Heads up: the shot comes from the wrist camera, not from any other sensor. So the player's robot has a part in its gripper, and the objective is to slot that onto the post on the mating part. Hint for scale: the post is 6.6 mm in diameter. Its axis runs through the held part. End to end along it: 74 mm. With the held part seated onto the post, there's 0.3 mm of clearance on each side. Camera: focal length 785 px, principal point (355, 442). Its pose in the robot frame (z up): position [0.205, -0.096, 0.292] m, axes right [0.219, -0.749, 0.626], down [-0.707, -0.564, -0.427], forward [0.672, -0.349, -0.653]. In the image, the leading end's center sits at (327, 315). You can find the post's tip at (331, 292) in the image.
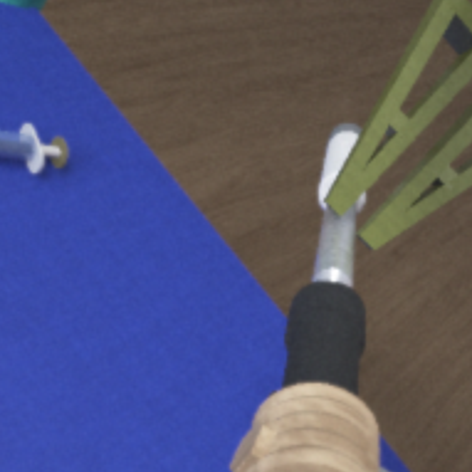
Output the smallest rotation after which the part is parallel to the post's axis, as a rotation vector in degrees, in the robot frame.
[-1, 2, -2]

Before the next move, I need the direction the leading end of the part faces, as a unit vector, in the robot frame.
[0.96, 0.03, -0.27]

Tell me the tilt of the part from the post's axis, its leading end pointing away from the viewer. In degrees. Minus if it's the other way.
-3

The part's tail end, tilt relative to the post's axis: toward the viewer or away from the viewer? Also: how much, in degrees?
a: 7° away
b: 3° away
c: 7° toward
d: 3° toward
b

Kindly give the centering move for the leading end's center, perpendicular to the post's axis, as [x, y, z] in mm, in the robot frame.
[0.0, -0.2, 0.0]

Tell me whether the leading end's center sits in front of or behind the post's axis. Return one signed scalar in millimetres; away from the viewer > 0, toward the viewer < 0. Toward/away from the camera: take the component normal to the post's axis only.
-0.1
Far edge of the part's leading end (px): (323, 348)
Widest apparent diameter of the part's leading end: 77 px
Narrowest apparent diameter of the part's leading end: 69 px
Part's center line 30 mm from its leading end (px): (316, 430)
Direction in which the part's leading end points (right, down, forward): [0.02, -0.58, 0.81]
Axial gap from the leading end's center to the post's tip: 9.3 mm
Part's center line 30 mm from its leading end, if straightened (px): (315, 420)
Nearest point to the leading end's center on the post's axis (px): (328, 316)
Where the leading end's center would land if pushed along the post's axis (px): (330, 291)
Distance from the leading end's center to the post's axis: 0.2 mm
